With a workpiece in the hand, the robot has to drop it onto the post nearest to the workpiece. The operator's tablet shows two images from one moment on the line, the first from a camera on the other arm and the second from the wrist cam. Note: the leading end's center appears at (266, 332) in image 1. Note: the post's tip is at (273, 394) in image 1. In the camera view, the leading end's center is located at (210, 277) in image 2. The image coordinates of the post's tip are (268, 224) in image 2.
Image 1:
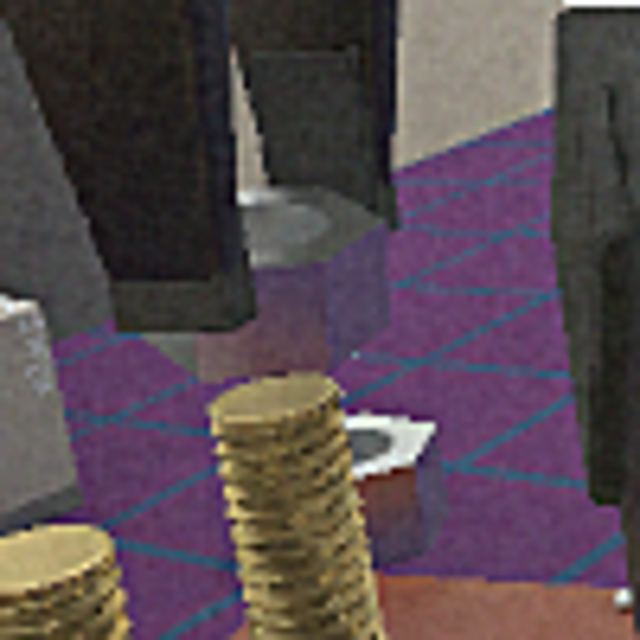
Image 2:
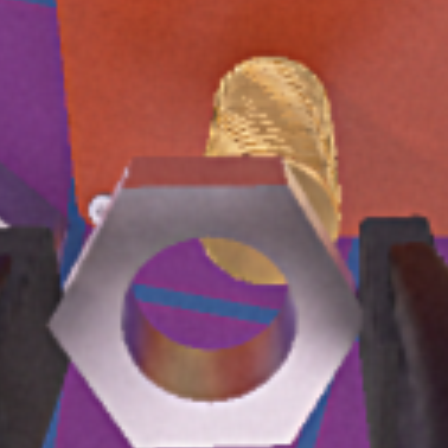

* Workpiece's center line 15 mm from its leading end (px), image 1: (260, 238)
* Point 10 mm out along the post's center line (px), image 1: (260, 329)
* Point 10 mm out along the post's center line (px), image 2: (267, 258)
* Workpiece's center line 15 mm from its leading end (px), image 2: (209, 316)
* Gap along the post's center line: 7.1 mm
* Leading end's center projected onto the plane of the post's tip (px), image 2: (213, 252)
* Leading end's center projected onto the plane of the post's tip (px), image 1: (275, 377)
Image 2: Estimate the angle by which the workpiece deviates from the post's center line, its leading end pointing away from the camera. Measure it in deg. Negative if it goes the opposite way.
+10
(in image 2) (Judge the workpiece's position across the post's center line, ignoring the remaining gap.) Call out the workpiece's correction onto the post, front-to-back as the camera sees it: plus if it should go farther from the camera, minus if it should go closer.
-4.9 mm
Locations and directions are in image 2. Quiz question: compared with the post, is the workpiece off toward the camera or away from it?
Away from it
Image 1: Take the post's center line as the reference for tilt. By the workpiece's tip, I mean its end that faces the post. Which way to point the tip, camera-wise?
Toward the camera.
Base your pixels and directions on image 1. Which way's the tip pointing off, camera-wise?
Away from the camera.
